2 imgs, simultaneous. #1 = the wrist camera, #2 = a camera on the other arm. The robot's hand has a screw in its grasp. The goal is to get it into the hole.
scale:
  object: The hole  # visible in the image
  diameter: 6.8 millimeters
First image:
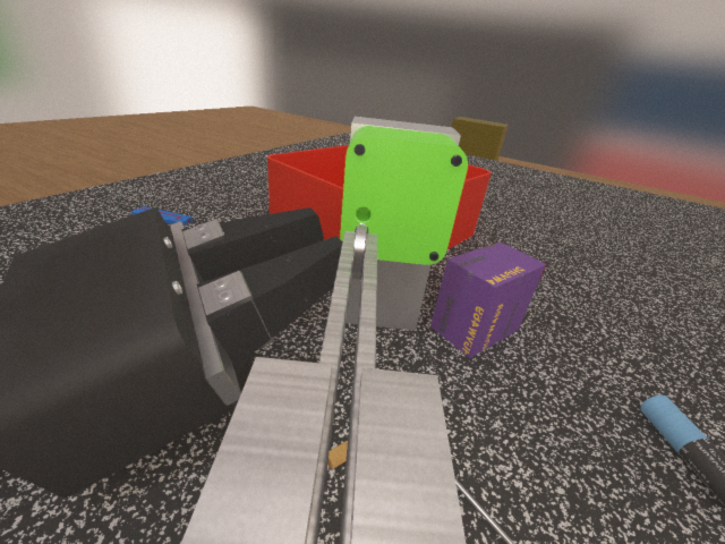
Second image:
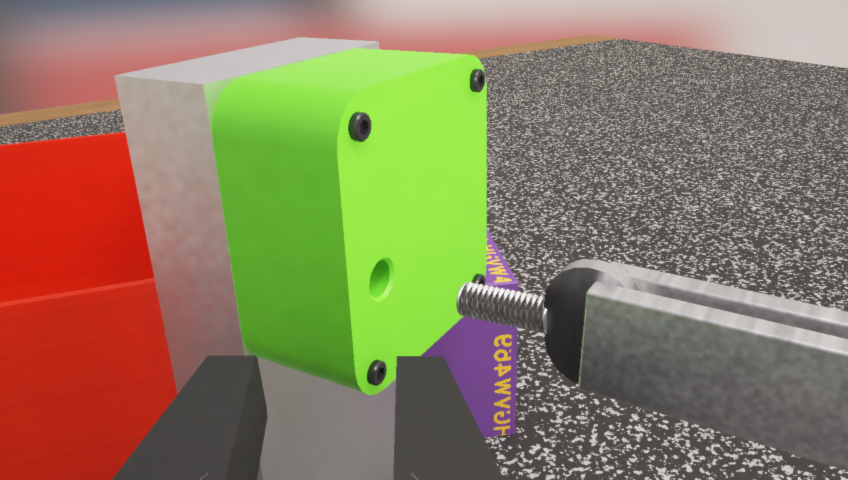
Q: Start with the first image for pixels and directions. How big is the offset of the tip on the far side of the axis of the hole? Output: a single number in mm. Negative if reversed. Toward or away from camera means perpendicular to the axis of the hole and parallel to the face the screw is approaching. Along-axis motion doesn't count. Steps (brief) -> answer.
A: The first image: tip at (361, 229), hole at (363, 215)
The second image: tip at (463, 298), hole at (382, 279)
Let g be the gap along the axis, d the offset away from the first image's camera, and s the offset to the right in the first image
s ≈ 0.2 mm
In the first image it looks 6.1 mm out along the axis: 0.38 g + 0.93 d = 6.1
In the second image it looks 14.1 mm out along the axis: 0.85 g + 0.27 d + 0.45 s = 14.1
Solving: g = 16.5 mm, d = -0.2 mm
So: -0.2
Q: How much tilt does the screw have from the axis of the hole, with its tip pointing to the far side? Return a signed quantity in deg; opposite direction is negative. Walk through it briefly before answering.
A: If it were straight, the screw would be seen about 25° from end-on
It's seen about 22° from end-on
Its back end leans 25 - 22 = 3° to the near side, so its tip points to the far side
So: 3
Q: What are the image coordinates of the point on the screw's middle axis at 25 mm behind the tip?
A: (358, 256)
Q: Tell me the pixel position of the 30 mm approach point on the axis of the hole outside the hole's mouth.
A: (359, 244)
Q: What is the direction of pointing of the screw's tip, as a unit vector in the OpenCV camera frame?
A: [0.04, -0.48, 0.88]
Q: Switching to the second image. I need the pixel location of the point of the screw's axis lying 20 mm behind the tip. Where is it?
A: (578, 321)
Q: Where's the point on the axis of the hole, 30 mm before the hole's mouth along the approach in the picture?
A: (539, 317)
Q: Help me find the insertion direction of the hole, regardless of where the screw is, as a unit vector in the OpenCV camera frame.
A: [-0.86, -0.18, 0.48]
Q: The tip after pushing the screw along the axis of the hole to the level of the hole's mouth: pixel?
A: (382, 278)
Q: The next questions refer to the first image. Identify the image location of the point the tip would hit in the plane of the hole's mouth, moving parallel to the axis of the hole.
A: (363, 215)
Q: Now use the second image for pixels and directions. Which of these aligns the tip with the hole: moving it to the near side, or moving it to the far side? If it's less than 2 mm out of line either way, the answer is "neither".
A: neither
